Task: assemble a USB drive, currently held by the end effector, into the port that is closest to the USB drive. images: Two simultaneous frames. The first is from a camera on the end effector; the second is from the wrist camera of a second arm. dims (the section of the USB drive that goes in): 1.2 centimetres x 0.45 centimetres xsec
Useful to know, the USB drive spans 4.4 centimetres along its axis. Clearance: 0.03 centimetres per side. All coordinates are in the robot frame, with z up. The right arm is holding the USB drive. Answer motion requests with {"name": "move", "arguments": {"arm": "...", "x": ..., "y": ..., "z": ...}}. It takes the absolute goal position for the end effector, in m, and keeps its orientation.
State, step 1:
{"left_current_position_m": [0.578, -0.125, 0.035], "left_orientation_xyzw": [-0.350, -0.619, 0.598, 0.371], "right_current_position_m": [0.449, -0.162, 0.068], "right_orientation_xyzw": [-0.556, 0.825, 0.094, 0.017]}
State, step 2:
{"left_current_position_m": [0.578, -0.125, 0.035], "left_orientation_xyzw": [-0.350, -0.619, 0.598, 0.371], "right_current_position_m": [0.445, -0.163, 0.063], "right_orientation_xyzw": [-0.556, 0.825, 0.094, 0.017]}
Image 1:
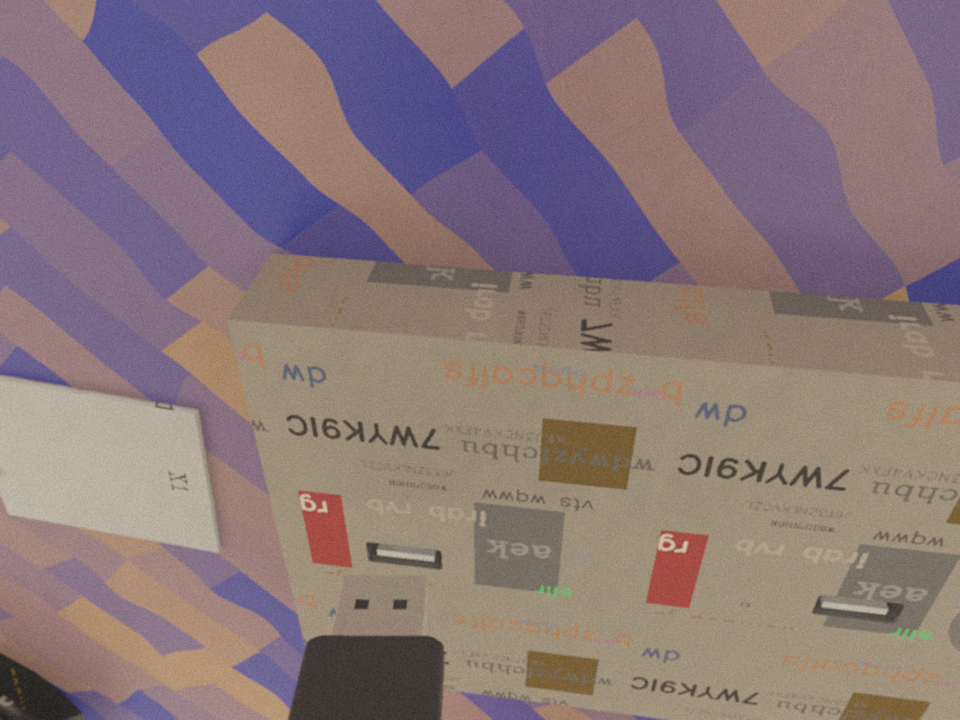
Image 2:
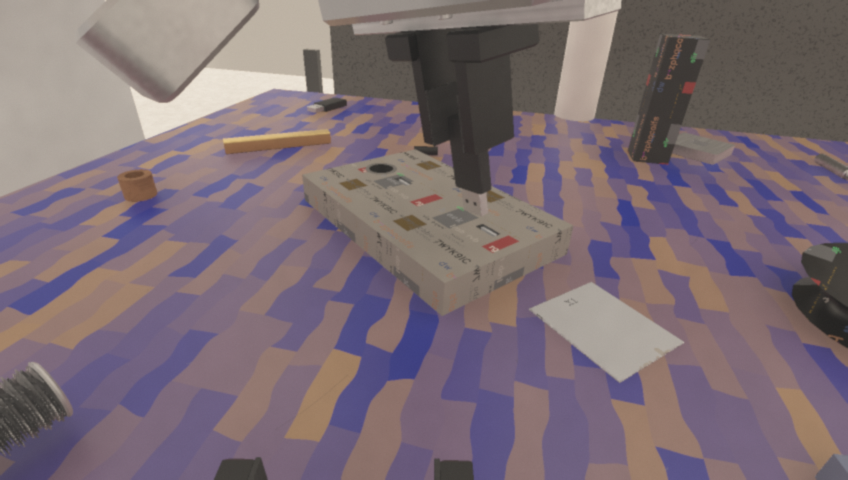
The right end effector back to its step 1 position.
{"name": "move", "arguments": {"arm": "right", "x": 0.449, "y": -0.162, "z": 0.068}}

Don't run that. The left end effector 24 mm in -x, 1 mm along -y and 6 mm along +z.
{"name": "move", "arguments": {"arm": "left", "x": 0.554, "y": -0.126, "z": 0.041}}

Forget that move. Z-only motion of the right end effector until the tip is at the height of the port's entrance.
{"name": "move", "arguments": {"arm": "right", "x": 0.445, "y": -0.163, "z": 0.051}}
